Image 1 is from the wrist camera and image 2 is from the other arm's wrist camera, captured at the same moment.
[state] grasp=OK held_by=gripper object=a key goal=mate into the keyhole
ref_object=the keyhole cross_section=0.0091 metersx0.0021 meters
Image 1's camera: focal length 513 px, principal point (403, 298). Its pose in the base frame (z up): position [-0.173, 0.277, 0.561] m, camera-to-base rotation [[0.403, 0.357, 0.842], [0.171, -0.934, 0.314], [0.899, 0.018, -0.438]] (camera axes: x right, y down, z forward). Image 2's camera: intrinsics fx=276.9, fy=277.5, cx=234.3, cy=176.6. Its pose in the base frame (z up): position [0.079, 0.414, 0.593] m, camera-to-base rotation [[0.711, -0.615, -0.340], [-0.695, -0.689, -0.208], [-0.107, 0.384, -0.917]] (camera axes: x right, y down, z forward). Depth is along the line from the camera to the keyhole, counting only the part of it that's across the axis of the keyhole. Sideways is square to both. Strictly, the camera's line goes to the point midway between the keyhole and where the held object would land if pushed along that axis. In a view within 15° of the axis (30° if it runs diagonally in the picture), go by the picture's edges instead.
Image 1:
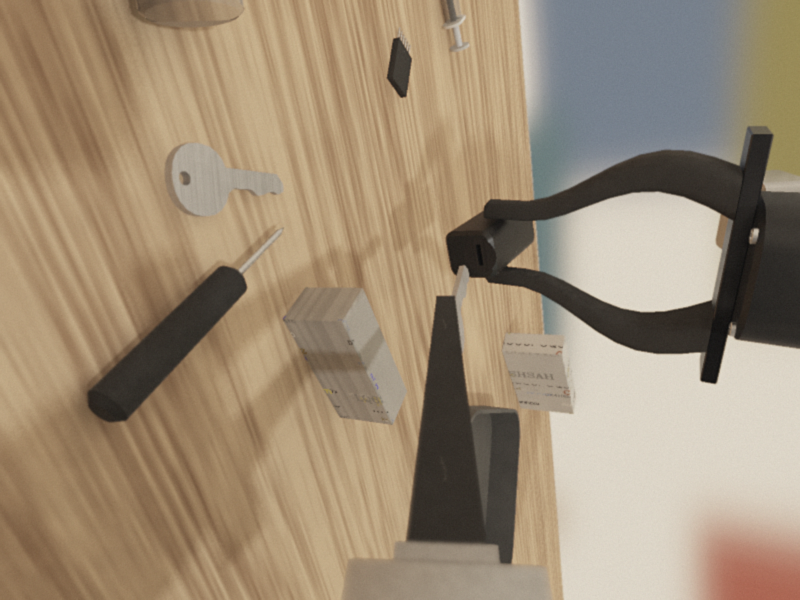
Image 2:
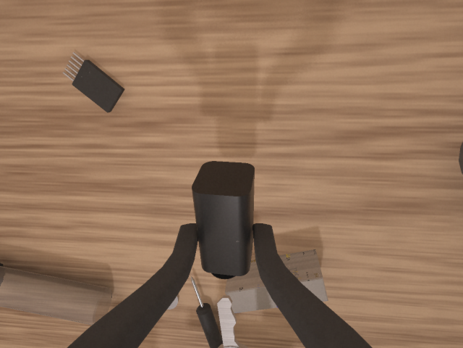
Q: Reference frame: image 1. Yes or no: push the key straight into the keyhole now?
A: No. Tilt the key's rear end 17.7° toward the top of the picture and 11.5° to the far side, pivoting on its tip. Move the key 2 mm toward the top of the picture and 3 mm to the far side. Then slide it straight in.
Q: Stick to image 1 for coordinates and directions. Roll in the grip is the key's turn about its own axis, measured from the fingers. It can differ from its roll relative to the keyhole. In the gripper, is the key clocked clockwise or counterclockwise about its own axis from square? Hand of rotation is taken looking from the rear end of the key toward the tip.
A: Counterclockwise
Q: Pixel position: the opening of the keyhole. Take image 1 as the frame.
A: (479, 255)
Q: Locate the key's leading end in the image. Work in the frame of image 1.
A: (465, 272)
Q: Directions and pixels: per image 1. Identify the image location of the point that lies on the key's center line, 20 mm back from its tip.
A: (458, 300)
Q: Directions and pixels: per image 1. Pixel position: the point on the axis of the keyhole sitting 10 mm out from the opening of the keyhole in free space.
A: (468, 263)
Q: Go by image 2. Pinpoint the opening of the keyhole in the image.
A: (225, 264)
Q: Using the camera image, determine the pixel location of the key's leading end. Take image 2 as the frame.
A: (226, 296)
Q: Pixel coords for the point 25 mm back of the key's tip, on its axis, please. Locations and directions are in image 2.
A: (232, 342)
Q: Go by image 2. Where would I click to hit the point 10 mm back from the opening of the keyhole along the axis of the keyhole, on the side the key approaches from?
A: (226, 279)
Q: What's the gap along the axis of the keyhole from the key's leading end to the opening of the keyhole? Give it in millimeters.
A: 18 mm
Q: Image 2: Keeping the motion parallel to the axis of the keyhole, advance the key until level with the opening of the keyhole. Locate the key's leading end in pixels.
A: (224, 270)
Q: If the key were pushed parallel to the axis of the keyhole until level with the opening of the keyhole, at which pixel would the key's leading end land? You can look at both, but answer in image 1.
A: (486, 255)
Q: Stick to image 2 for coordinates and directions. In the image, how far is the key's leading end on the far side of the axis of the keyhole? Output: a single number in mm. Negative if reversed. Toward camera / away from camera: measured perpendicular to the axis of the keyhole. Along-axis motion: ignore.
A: -3
